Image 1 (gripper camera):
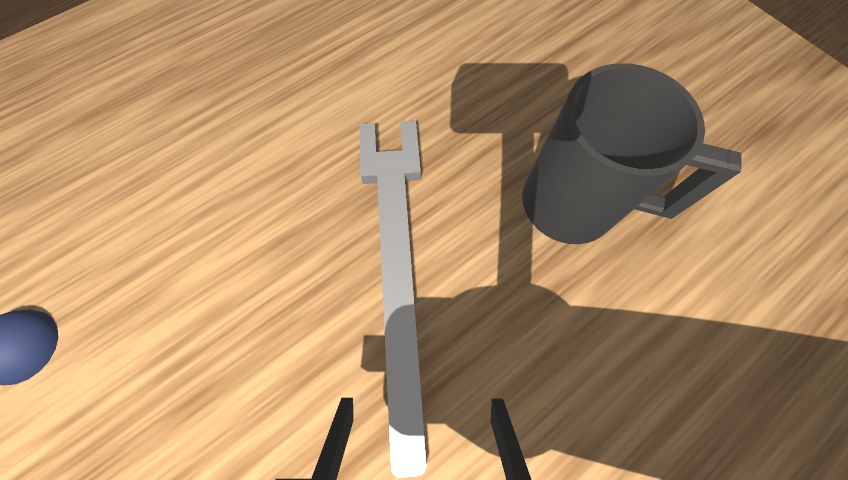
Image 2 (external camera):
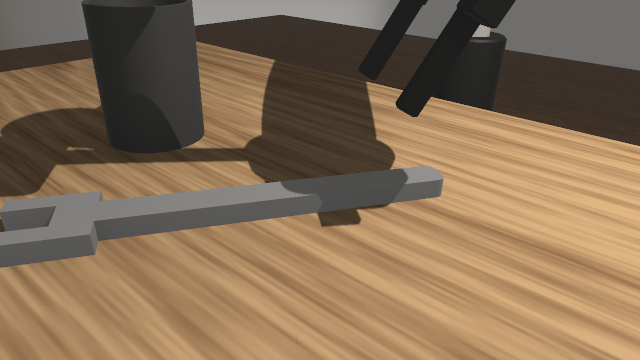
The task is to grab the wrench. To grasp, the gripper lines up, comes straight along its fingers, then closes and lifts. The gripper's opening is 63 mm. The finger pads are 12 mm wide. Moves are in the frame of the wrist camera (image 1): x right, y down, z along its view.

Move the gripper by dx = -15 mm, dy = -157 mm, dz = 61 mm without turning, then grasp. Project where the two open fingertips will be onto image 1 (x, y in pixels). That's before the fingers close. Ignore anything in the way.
[347, 109] and [449, 110]

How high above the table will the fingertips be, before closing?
58 mm

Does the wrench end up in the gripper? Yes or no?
No
